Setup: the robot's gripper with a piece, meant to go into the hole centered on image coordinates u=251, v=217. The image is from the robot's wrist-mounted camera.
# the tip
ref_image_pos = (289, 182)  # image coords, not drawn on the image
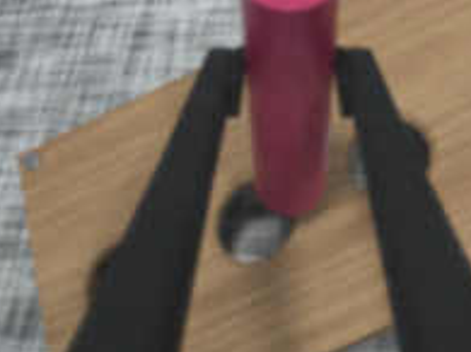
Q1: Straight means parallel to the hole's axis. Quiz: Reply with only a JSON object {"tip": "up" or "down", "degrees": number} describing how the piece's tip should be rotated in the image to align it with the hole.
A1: {"tip": "up", "degrees": 4.8}

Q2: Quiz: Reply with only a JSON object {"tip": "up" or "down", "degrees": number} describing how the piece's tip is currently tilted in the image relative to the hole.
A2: {"tip": "down", "degrees": 4.8}

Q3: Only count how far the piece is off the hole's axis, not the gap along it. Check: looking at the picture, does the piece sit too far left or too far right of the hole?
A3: Too far right

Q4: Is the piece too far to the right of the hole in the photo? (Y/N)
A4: Y

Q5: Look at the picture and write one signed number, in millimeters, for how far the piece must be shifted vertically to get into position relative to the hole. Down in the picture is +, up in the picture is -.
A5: +5.2 mm

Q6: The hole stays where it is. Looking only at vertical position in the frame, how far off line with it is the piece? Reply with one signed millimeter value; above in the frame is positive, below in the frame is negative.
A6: +5.2 mm

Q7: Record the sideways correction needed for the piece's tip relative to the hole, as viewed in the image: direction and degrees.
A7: Right, 16.7°

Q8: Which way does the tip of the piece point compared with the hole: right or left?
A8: Left

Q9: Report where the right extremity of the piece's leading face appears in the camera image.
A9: (325, 183)

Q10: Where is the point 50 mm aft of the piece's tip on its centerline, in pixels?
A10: (289, 83)

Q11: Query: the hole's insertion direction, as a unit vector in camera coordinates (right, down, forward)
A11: [0.29, 0.51, 0.81]

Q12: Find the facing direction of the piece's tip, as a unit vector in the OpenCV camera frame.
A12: [0.00, 0.60, 0.80]

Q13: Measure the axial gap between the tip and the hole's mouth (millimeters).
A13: 9.6 mm

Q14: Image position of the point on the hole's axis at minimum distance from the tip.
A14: (240, 205)

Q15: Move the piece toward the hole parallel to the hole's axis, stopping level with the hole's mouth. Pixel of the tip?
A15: (299, 194)

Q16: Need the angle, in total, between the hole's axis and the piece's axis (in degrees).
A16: 17.4 degrees
